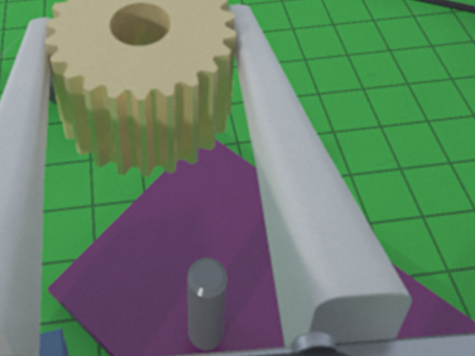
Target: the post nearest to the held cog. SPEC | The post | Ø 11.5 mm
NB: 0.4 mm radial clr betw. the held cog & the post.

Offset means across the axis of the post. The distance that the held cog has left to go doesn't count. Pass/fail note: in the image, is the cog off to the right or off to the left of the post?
Off to the left

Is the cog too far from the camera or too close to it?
Too far from the camera, by 1 mm.
